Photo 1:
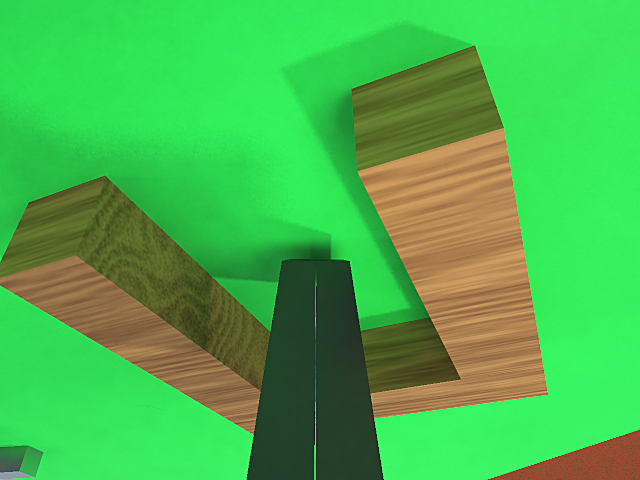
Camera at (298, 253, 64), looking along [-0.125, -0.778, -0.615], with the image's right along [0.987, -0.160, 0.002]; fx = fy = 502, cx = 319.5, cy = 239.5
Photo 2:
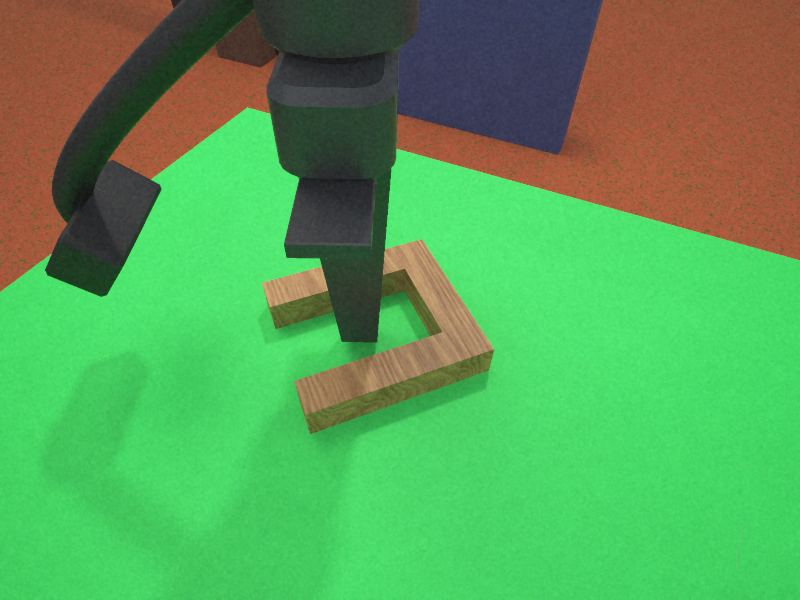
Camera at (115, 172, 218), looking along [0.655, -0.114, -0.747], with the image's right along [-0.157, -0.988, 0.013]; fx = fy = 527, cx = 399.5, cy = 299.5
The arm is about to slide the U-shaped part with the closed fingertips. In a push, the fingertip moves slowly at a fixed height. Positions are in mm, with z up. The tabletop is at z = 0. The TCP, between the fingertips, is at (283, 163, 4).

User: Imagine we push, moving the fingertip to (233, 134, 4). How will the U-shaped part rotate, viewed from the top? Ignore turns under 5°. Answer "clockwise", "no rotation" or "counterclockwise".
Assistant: counterclockwise
